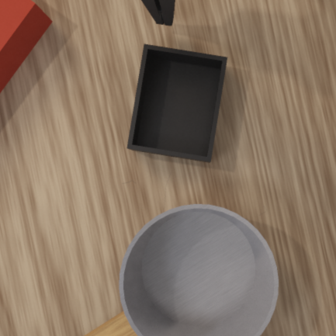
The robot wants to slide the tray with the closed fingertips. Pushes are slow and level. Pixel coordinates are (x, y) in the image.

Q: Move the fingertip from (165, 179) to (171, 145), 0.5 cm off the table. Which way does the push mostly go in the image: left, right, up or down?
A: up

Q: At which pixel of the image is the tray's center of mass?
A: (178, 106)

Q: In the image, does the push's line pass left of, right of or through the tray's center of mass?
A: Through it

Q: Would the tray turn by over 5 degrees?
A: No.
